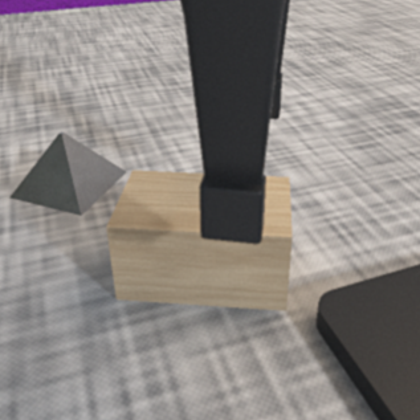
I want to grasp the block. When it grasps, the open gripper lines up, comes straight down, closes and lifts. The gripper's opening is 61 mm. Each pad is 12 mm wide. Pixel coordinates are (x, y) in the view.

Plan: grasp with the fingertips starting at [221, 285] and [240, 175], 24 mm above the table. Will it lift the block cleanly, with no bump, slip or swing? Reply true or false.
true
